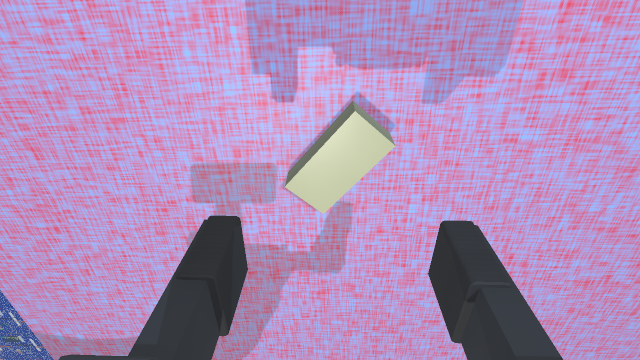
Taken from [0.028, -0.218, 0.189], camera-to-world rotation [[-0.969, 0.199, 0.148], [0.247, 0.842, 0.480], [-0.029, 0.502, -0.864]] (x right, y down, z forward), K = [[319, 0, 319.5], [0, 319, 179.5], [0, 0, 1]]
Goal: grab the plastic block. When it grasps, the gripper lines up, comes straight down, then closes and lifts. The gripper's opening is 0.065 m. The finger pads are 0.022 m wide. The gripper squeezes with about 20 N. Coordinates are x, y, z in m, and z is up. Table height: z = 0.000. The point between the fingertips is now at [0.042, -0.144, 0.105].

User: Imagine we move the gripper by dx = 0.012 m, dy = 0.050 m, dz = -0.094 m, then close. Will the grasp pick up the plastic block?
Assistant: No.

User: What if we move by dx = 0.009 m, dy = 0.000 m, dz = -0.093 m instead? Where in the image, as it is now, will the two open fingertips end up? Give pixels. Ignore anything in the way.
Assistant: [266, 142] and [374, 144]

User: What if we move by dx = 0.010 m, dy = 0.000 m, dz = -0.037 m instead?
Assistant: [242, 193] and [386, 196]

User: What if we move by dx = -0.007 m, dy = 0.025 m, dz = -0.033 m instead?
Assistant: [294, 234] and [433, 238]

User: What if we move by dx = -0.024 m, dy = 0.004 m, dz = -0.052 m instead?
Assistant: [318, 170] and [454, 172]
